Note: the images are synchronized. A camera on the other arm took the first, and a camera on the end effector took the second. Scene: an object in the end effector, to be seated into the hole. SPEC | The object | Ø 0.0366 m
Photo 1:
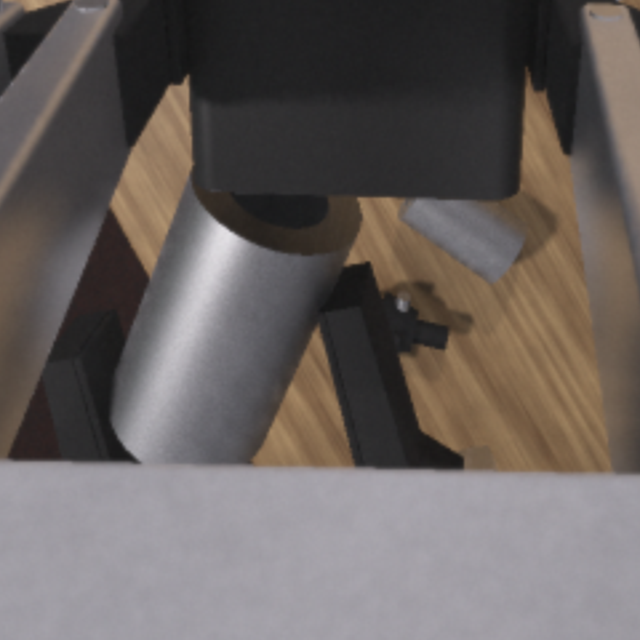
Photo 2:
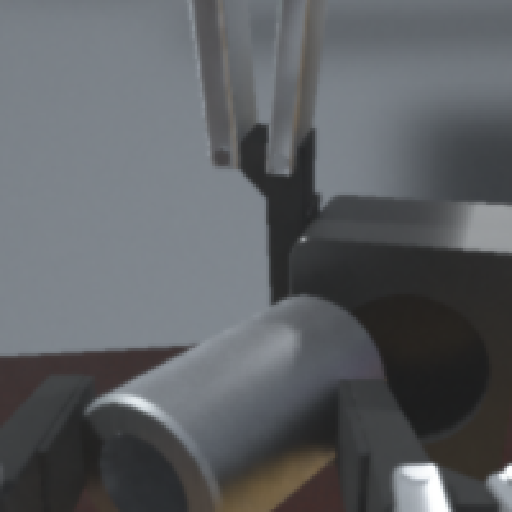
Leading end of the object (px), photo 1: (278, 192)
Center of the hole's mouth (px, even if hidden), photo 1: (377, 113)
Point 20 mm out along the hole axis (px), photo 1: (376, 200)
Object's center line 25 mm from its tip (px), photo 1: (239, 287)
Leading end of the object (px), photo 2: (316, 370)
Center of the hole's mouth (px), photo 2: (404, 373)
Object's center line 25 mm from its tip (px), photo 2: (253, 413)
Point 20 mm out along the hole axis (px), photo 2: (395, 409)
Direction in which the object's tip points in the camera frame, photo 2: [0.58, -0.40, 0.71]
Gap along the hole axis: 15.7 mm
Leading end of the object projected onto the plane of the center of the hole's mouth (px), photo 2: (327, 345)
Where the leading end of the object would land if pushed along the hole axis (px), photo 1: (277, 122)
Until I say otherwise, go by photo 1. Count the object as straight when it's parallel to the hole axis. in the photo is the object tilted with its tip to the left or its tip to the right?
right
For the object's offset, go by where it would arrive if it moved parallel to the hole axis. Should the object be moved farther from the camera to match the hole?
Yes
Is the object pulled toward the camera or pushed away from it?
pulled
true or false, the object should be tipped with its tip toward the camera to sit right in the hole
false
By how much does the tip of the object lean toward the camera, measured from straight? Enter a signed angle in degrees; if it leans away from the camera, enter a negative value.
4°
